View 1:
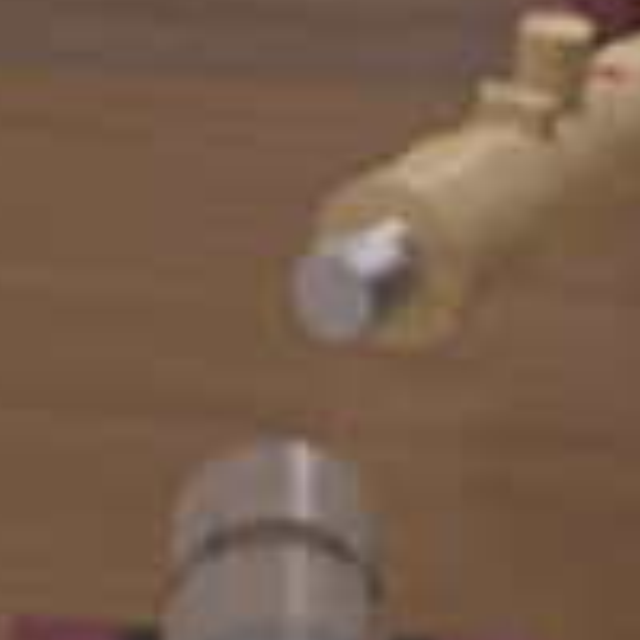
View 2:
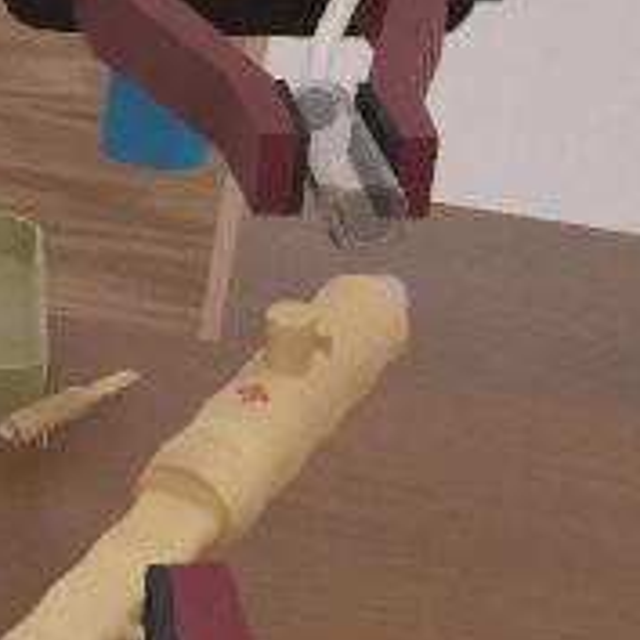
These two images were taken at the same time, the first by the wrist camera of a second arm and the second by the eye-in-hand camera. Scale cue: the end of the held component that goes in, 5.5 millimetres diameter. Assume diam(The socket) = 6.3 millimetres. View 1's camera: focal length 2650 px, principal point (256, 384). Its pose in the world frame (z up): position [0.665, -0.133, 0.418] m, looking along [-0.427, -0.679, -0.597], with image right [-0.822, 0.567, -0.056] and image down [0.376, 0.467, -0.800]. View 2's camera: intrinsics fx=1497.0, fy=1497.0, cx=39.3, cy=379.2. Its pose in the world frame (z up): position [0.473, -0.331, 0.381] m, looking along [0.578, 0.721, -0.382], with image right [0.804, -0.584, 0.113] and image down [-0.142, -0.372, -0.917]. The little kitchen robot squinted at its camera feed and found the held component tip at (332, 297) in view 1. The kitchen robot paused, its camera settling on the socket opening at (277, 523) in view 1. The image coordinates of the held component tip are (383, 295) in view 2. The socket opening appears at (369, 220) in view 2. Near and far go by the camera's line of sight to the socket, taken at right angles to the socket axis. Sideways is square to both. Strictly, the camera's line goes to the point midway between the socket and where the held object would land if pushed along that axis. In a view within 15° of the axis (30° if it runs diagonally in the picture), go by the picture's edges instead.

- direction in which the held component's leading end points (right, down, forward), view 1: [-0.56, 0.34, -0.76]
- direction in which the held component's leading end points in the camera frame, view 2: [0.55, -0.46, 0.70]
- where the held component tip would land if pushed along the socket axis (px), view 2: (346, 214)
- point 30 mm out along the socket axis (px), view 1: (284, 242)
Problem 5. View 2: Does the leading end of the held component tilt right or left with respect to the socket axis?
right
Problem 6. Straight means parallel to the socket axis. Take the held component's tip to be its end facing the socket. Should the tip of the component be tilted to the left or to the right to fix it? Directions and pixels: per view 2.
The tip should be tilted to the left.
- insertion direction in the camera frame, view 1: [-0.02, 0.51, -0.86]
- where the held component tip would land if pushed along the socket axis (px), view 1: (333, 513)
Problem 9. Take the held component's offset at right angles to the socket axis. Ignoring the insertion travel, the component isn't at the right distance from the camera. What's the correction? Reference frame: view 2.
Move it farther from the camera.
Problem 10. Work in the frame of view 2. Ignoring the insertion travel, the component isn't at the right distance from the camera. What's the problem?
It's too close to the camera.
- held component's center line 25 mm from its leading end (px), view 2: (281, 406)
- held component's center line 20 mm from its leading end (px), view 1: (504, 196)
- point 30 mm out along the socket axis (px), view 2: (424, 335)
